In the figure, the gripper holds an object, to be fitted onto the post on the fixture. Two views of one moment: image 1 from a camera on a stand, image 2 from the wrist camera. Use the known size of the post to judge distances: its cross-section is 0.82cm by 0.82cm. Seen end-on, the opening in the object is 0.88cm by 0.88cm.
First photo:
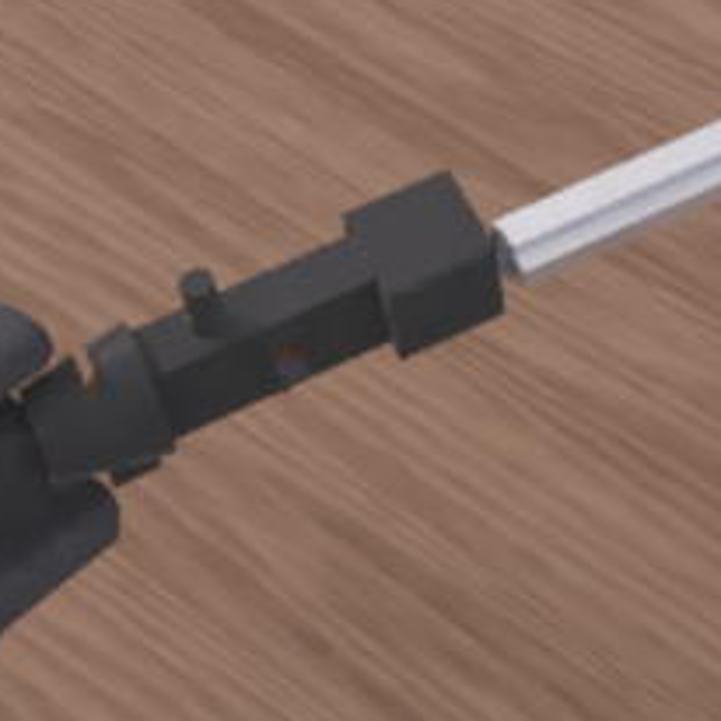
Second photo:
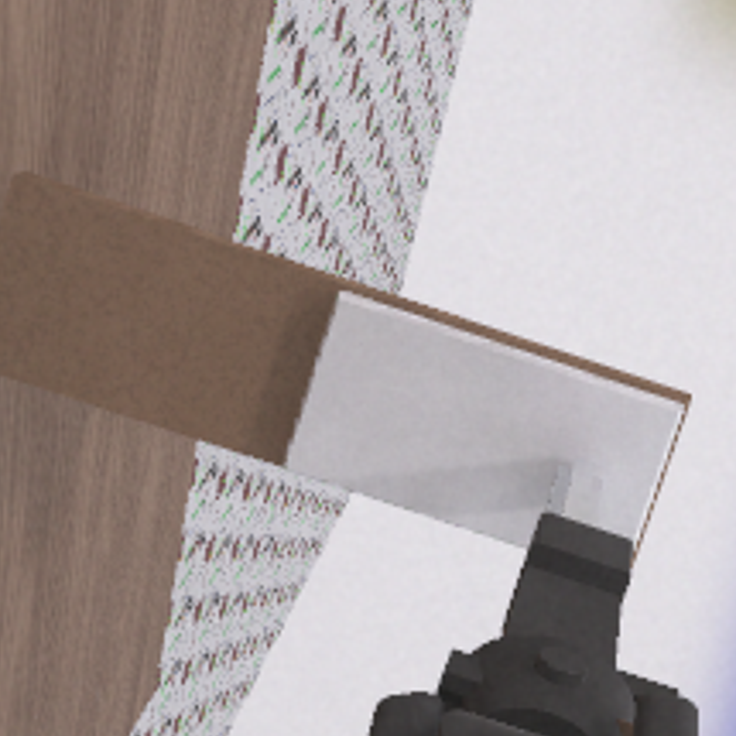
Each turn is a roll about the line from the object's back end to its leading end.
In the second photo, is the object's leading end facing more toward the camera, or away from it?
Away
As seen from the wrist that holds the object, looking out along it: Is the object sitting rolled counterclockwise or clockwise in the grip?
Clockwise
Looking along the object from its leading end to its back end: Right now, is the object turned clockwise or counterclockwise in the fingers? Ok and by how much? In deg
19° counterclockwise
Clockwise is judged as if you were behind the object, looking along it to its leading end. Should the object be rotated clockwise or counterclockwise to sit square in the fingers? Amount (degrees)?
19° counterclockwise
